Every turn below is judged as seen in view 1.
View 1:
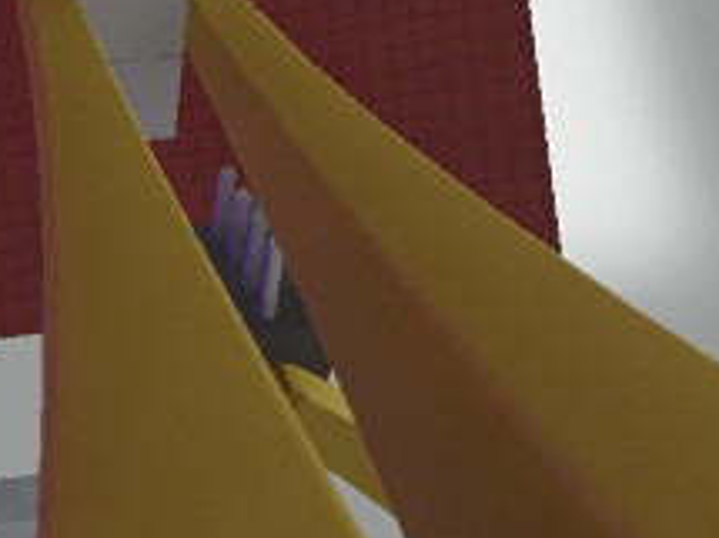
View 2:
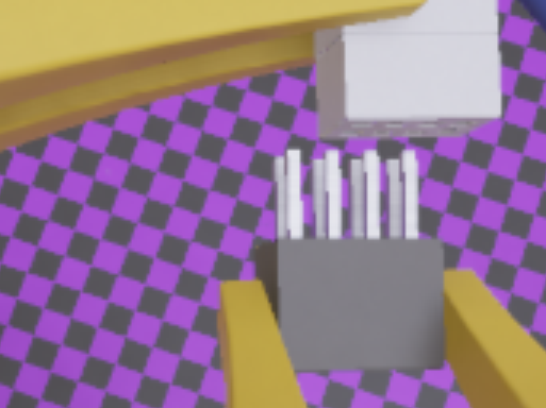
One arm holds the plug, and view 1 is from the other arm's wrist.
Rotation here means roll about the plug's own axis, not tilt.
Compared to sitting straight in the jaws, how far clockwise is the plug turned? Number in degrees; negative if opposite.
-5.4
